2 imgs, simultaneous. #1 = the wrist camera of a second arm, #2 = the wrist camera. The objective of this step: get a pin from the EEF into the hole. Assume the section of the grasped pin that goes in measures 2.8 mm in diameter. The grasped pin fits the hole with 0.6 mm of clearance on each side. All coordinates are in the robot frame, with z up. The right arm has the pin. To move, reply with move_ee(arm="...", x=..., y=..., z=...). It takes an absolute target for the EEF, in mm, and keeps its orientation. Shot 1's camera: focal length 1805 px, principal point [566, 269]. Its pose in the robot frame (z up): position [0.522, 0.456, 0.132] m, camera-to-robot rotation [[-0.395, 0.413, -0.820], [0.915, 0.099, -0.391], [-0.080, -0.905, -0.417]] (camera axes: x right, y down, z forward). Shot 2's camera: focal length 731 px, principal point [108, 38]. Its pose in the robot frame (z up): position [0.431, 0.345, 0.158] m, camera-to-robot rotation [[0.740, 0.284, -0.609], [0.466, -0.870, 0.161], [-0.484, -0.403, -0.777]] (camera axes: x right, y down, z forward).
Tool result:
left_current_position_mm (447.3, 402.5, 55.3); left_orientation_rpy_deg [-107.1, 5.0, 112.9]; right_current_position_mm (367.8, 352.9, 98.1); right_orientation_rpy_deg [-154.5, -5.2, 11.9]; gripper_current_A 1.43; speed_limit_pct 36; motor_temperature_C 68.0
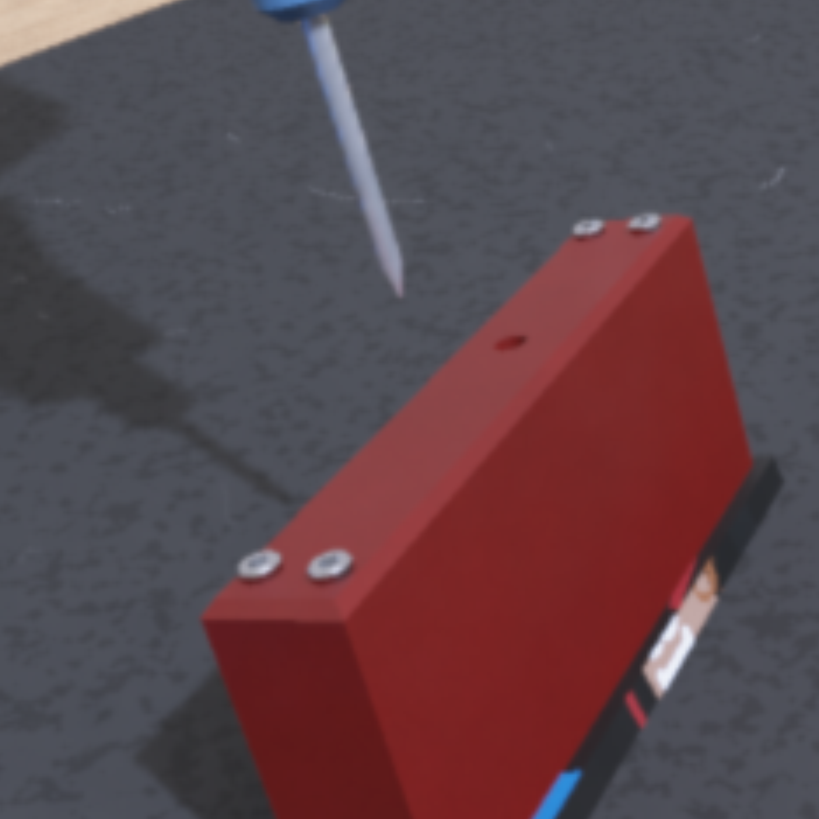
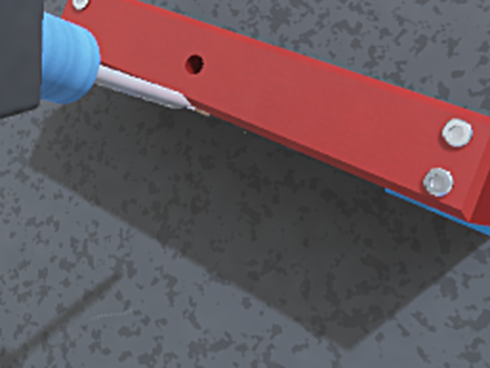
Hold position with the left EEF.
move_ee(arm="left", x=447.3, y=402.5, z=55.3)

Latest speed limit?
36%

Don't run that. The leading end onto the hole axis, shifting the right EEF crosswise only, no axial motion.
move_ee(arm="right", x=359.9, y=359.9, z=99.5)
